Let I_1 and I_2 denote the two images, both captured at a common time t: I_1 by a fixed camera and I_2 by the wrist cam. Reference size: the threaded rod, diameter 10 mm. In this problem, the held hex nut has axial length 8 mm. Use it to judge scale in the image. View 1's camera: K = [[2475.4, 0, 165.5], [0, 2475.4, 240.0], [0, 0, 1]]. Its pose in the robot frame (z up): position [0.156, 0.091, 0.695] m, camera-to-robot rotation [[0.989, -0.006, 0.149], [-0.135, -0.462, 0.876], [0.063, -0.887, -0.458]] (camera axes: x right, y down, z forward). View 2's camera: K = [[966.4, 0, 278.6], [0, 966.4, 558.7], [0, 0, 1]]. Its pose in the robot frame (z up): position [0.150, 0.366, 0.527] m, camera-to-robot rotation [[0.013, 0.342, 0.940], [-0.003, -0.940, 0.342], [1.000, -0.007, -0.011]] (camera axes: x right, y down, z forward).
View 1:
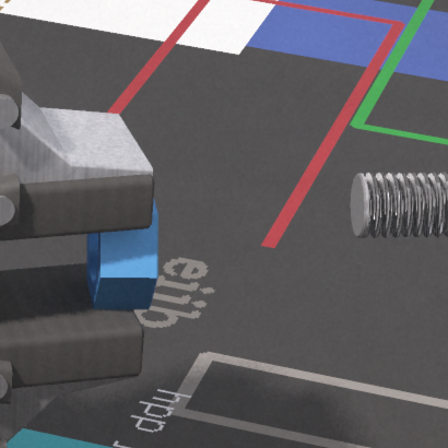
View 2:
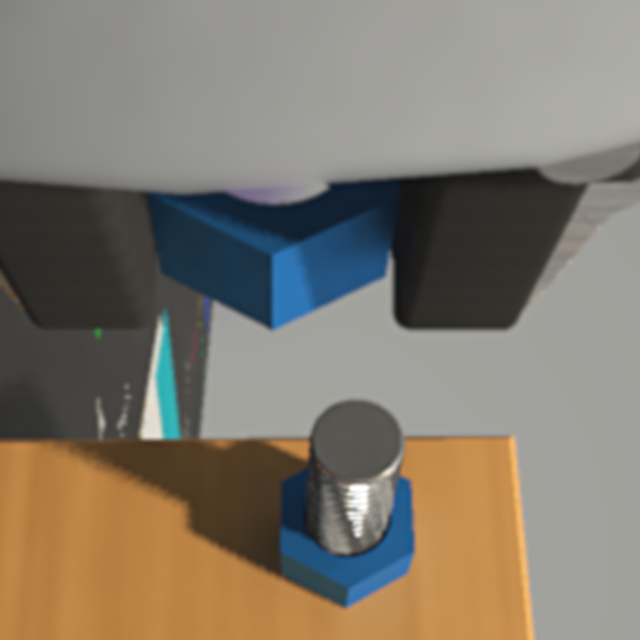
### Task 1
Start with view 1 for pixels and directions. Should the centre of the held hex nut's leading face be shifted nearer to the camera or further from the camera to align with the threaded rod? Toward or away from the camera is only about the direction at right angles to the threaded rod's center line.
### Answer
Nearer
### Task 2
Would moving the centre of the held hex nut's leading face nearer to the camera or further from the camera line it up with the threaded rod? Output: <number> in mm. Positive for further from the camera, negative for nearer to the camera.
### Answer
-5.6
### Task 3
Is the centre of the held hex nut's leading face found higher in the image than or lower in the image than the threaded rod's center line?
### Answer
Lower
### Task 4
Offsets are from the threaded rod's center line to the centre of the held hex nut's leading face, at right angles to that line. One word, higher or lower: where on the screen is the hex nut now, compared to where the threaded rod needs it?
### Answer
lower
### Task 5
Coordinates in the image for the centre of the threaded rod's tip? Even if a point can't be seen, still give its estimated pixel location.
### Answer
(357, 205)
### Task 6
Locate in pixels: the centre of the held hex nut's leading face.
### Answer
(150, 247)
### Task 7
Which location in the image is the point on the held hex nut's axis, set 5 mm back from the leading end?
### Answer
(117, 246)
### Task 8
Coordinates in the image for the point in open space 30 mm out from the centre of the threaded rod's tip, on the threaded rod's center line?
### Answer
(156, 206)
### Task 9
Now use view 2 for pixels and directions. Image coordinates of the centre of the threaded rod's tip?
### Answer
(357, 439)
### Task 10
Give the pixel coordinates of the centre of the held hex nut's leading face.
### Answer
(274, 224)
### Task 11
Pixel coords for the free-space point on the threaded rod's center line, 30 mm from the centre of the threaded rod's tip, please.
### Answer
(383, 249)
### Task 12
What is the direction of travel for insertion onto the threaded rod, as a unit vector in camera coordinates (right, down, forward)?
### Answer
[0.01, 0.34, 0.94]
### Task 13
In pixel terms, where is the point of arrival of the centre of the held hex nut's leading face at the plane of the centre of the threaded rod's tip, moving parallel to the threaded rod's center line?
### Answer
(279, 421)
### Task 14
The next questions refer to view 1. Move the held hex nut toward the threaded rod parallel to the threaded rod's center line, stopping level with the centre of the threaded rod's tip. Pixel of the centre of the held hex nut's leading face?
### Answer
(349, 245)
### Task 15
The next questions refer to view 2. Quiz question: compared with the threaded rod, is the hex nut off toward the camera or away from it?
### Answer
Away from it
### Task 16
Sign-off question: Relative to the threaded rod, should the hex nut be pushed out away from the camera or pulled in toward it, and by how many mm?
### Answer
In toward the camera, 1.7 mm
